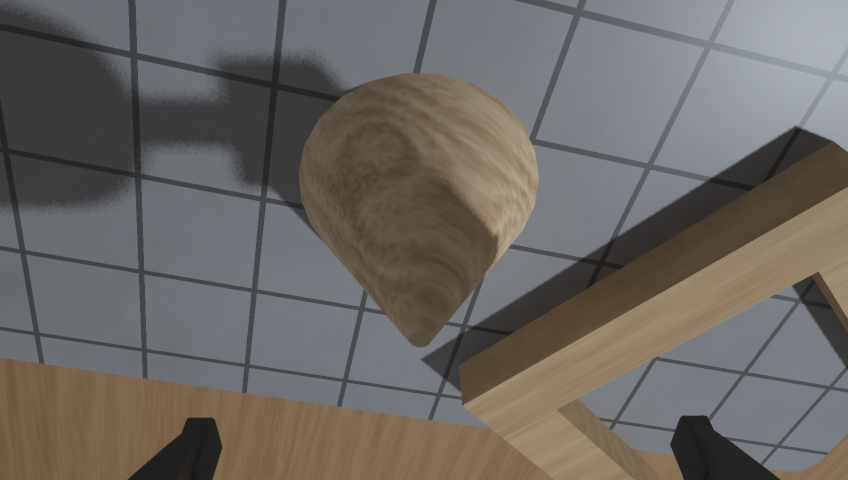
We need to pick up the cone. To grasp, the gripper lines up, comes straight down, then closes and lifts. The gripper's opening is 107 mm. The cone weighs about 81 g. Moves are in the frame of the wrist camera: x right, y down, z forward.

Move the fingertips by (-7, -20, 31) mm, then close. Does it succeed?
No

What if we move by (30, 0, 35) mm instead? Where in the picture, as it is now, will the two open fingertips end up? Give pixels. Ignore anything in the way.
(364, 393) and (727, 392)

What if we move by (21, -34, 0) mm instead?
(308, 284) and (762, 283)

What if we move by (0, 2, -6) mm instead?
(209, 450) and (683, 448)

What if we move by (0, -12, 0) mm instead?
(219, 379) and (674, 377)

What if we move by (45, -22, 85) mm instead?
(417, 300) and (701, 299)

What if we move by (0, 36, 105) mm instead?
(306, 439) and (568, 438)

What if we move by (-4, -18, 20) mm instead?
(229, 342) and (629, 341)
